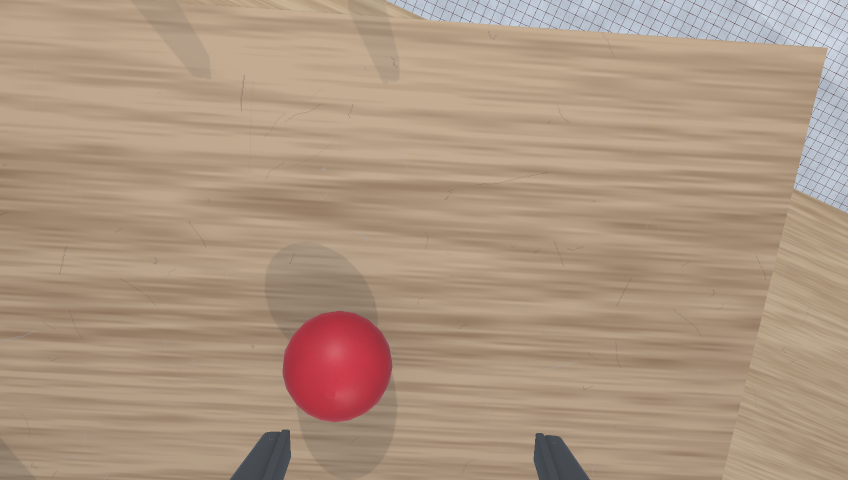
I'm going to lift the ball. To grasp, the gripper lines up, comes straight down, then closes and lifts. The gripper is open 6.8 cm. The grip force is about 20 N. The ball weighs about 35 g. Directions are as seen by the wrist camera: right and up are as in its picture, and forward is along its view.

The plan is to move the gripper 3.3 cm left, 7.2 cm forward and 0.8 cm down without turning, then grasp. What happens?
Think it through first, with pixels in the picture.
Open fingertips: [249, 399] and [418, 401]
Their height above the table: 5.0 cm
Way in: clear.
Between the pads: nothing. They close 0.2 cm short of it.
Answer: The fingers miss it, and close on air.

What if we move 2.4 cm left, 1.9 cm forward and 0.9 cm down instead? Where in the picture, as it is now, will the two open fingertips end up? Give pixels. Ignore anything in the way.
[227, 451] and [445, 454]

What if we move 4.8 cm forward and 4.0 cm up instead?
[321, 286] and [509, 290]
